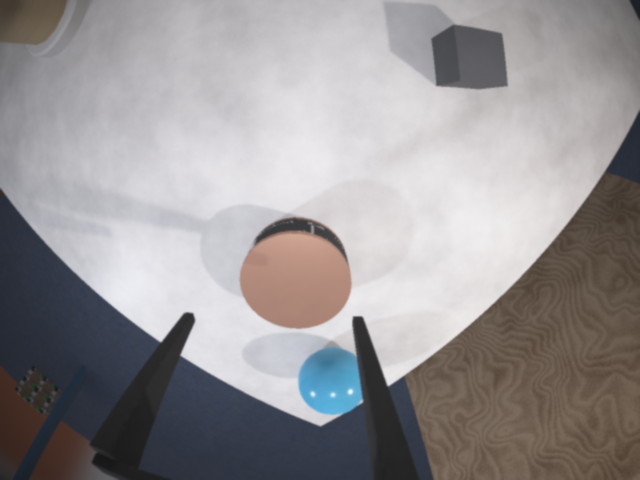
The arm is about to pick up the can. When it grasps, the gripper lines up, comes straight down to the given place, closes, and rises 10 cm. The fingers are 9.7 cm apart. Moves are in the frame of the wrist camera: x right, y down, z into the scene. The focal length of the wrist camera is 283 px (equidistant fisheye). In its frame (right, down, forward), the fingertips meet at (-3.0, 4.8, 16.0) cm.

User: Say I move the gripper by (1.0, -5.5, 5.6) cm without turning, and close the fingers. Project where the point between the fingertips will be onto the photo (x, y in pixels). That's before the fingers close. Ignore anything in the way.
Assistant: (295, 230)

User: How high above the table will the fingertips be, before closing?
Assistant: 1.1 cm

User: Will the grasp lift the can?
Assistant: No
